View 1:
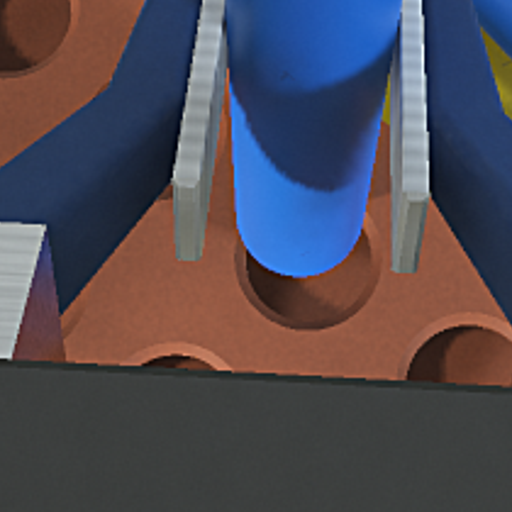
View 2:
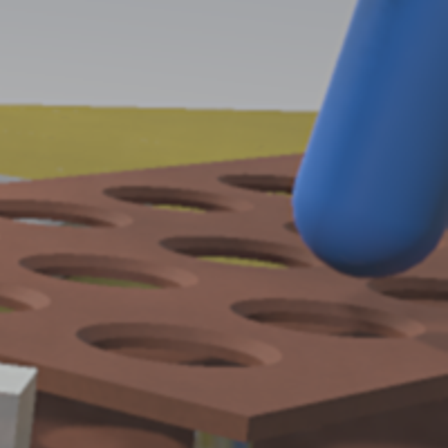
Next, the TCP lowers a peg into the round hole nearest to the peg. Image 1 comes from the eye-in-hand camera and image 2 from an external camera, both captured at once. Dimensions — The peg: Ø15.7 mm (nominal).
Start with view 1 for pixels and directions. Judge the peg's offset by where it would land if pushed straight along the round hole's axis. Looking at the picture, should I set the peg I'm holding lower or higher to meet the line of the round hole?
lower
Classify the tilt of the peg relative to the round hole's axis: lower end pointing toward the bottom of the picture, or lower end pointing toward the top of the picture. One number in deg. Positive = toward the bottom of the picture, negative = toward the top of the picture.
+11
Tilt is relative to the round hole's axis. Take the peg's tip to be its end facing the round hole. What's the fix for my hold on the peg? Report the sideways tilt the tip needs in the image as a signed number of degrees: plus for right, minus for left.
3°
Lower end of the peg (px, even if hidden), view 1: (298, 236)
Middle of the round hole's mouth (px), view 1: (308, 256)
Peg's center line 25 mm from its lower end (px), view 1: (304, 149)
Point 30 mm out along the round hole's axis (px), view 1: (304, 205)
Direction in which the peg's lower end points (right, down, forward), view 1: [-0.06, 0.47, 0.88]
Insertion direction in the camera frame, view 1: [-0.02, 0.29, 0.96]
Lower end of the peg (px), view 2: (347, 273)
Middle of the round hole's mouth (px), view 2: (326, 317)
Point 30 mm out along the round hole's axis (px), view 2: (363, 25)
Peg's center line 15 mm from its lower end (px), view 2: (395, 134)
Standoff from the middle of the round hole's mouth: 5 mm
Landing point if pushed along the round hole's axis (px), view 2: (341, 316)
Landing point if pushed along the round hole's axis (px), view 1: (299, 243)
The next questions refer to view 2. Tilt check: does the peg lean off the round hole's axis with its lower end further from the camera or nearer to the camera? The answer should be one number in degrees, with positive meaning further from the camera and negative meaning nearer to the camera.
+1
